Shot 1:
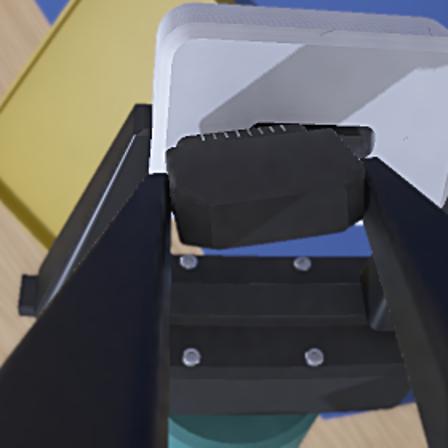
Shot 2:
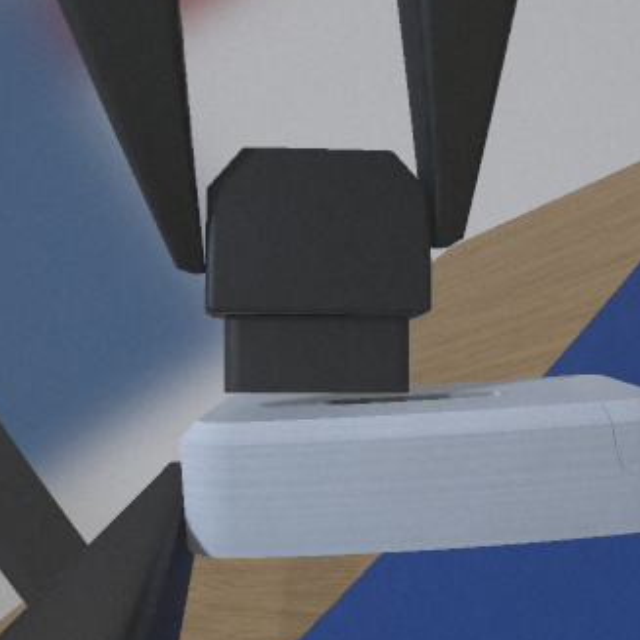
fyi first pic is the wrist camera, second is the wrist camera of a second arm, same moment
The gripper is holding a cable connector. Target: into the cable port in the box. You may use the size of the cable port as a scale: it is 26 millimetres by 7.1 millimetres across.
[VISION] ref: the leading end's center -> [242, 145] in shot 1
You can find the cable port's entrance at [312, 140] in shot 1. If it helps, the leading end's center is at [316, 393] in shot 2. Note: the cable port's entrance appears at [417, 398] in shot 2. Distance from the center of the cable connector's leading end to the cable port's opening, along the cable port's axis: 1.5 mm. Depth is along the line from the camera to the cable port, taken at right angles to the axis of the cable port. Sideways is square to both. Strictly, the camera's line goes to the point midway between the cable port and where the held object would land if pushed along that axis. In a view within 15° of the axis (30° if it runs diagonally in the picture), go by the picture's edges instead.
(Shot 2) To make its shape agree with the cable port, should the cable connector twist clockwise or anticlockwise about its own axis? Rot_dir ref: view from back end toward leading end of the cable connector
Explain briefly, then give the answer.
Across its leading end, its midline runs from [223, 393] to [407, 392]
Matched to the cable port, that would run from [224, 393] to [409, 392]
So it's rolled about 9° anticlockwise
Answer: clockwise
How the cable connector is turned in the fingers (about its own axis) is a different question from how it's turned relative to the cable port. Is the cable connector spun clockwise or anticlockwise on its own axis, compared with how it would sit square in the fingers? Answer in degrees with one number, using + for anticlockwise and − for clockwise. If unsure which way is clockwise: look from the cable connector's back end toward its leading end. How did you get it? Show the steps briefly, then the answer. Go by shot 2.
Across its leading end, its midline runs from [223, 393] to [407, 392]
Square in the fingers, that would run from [223, 393] to [408, 392]
So it's rolled about 1° anticlockwise
Answer: 1
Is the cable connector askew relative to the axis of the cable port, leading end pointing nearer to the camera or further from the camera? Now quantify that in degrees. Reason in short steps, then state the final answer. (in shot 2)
Leading end at [316, 393]
30 mm back along its center line: [316, 181]
If it were straight, that would be at [305, 178]
The difference has a component of 2.9 px further from the camera
At about 0.95 px/mm, that's 2.9 / 0.95 = 3.1 mm
Its back end leans asin(3.1 / 30) = 6° that way, so its leading end points nearer to the camera
Answer: 6° nearer
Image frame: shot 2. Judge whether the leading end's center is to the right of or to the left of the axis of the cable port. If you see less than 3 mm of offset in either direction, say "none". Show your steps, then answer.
Leading end at [316, 393], cable port at [417, 398]
Gap along the axis ≈ 1.5 mm
Pushed straight in, it lands at [317, 404]
Its miss has a component of 100.8 px to the left
Scale that way ≈ 7.2 px/mm
Offset = 100.8 / 7.2 = 14.0 mm
Answer: left
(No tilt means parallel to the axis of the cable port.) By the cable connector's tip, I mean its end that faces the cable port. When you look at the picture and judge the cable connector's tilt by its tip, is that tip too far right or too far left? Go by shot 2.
The tip is too far left.
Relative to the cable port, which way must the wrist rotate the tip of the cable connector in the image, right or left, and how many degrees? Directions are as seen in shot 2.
Right, 3 degrees
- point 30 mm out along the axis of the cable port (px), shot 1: [347, 217]
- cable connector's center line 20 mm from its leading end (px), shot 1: [262, 185]
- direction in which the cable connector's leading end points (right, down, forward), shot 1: [-0.11, -0.20, 0.97]
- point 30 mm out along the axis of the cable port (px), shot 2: [406, 184]
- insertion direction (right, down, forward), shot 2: [0.05, 1.00, -0.03]
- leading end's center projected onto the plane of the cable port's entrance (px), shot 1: [241, 142]
